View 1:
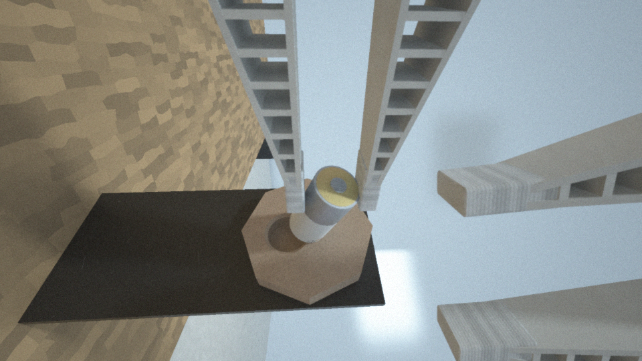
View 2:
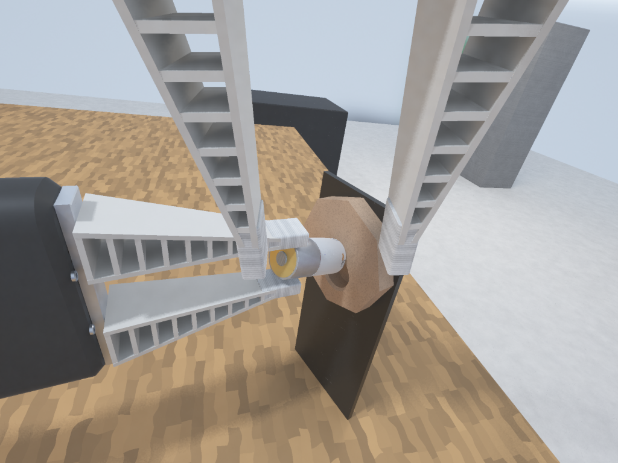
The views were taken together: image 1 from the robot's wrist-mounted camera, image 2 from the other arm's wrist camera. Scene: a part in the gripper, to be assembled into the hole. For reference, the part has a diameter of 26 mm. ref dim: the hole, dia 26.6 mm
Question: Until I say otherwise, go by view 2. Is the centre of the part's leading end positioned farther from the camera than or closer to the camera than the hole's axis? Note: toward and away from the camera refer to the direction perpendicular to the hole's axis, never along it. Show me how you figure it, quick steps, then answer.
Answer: View 2: leading end at (331, 255), hole at (335, 271)
View 1: leading end at (308, 223), hole at (287, 232)
Let g be the gap along the axis, d the offset away from view 2's camera, and s the offset downward in view 2
s ≈ -12.1 mm
In view 2 it looks -1.3 mm out along the axis: 0.81 g + 0.58 d + 0.02 s = -1.3
In view 1 it looks 14.4 mm across the axis (right is positive): -0.58 d - 0.82 s = 14.4
Solving: g = 4.2 mm, d = -7.7 mm
So: Closer
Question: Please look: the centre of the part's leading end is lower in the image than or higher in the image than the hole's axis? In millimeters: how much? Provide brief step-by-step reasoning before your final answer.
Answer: Leading end at (331, 255), hole at (335, 271)
Gap along the axis ≈ 4.3 mm
Pushed straight in, it lands at (335, 254)
Its miss has a component of 16.2 px up in the image
Scale that way ≈ 1.34 px/mm
Offset = 16.2 / 1.34 = 12.1 mm
So: 12.1 mm higher
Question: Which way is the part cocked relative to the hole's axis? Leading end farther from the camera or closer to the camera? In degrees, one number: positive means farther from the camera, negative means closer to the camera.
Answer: 18
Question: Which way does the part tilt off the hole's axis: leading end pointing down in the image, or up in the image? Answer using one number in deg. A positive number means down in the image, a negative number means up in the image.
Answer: 8
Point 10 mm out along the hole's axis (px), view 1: (286, 224)
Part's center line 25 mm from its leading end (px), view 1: (321, 207)
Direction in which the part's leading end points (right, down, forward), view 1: [-0.34, 0.53, 0.78]
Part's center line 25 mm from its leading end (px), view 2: (309, 257)
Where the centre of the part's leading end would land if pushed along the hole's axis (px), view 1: (308, 227)
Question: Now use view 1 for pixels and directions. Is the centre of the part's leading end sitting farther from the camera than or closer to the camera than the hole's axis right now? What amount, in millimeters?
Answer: 1.9 mm farther
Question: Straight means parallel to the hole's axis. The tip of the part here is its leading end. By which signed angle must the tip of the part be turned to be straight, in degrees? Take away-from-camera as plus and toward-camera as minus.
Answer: -9°
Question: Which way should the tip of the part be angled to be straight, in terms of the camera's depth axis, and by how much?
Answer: Toward the camera, 9°
